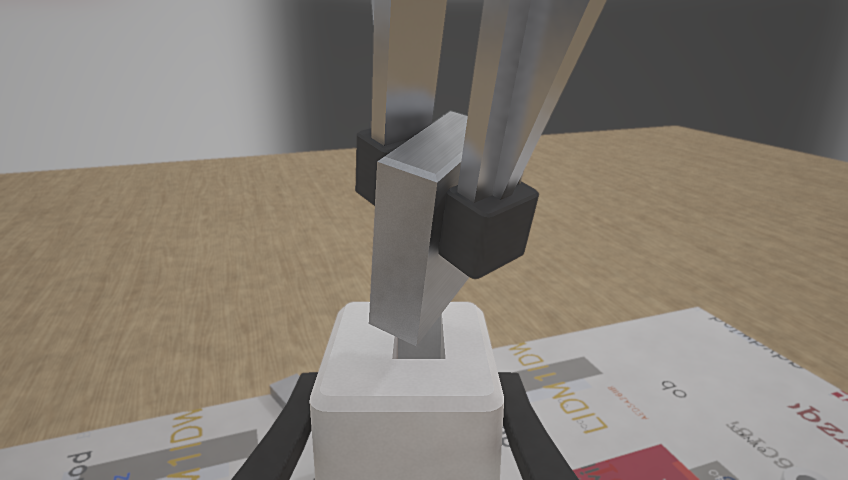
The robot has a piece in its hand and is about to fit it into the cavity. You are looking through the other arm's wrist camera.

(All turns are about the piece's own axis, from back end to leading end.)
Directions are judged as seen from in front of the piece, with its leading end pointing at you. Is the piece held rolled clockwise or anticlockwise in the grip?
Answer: Clockwise
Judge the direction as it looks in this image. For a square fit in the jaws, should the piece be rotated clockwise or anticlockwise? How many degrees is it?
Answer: Clockwise, 21 degrees
